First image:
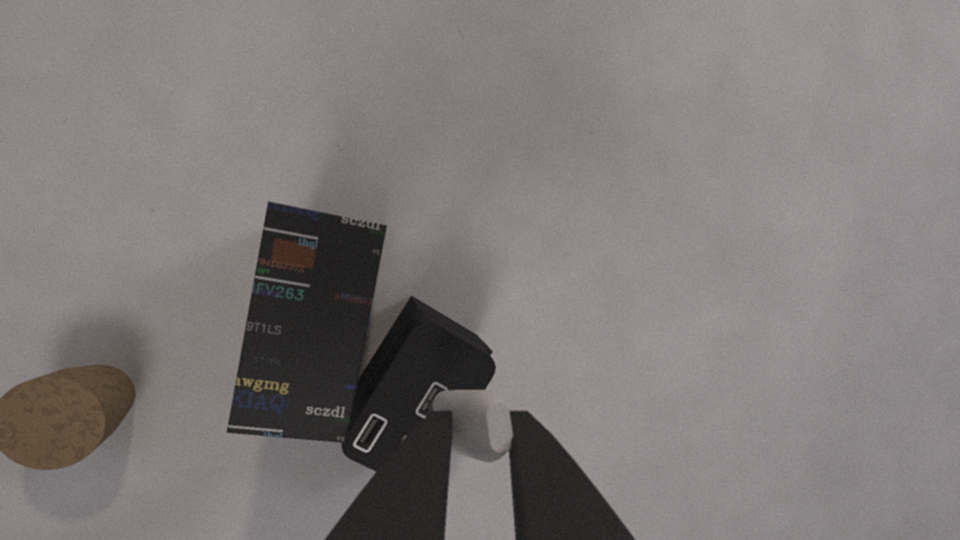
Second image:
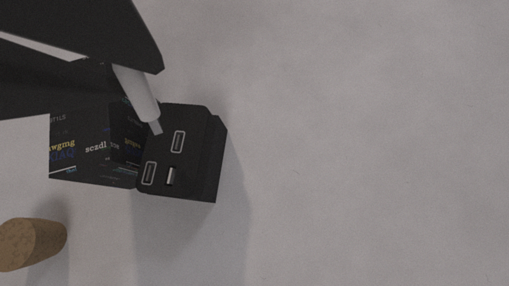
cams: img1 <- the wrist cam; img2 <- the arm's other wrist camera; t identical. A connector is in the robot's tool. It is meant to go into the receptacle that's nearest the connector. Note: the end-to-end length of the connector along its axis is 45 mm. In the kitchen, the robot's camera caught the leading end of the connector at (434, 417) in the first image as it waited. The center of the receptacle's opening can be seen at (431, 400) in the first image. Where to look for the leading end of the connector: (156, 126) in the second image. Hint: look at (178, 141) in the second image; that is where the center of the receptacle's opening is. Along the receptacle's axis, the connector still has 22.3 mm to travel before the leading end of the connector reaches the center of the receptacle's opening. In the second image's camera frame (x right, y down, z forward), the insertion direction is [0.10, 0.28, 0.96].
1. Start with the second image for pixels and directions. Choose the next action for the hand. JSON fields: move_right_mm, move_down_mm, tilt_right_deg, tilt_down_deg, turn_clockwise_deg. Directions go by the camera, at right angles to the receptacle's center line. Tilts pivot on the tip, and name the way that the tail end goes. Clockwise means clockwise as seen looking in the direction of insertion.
{"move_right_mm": 2.6, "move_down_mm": 1.9, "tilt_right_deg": -5, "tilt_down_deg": 23, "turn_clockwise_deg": 35}
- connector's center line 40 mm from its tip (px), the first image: (489, 425)
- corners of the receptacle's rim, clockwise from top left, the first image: (434, 383), (446, 389), (428, 418), (417, 412)
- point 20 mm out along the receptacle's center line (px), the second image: (162, 131)
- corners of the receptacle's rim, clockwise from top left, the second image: (176, 131), (184, 132), (179, 151), (171, 151)
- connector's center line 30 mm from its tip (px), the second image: (134, 80)
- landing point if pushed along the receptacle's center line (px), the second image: (174, 138)
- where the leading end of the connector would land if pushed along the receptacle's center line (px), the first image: (427, 394)
